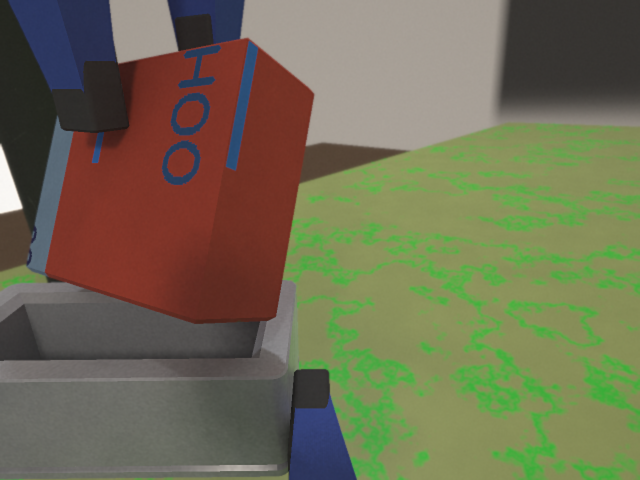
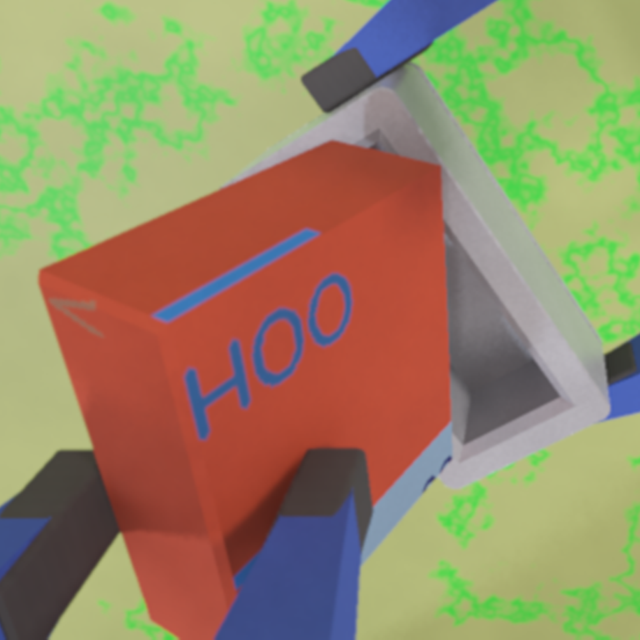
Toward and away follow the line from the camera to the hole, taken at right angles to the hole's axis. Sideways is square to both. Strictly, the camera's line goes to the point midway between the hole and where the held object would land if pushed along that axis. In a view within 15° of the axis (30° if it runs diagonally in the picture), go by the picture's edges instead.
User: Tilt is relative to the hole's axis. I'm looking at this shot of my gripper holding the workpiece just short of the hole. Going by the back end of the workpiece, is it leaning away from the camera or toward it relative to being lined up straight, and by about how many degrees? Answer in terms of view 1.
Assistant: Away from the camera, 18°
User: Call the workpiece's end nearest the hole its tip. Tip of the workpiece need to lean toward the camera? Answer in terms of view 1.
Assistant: No
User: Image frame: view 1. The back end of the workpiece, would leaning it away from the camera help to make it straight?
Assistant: No
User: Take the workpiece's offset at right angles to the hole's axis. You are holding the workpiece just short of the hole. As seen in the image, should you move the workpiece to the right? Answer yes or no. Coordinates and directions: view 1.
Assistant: No
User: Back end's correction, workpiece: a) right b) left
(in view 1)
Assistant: b
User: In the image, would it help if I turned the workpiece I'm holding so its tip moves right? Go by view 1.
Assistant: Yes
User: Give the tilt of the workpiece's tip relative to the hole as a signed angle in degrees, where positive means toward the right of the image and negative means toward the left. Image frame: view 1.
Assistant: -21°
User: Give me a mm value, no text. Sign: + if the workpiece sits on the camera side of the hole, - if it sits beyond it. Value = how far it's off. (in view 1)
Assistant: 3
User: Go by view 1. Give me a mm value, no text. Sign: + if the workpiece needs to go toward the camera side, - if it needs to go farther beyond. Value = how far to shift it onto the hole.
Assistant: -3
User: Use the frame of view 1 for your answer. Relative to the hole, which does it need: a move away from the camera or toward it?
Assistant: away
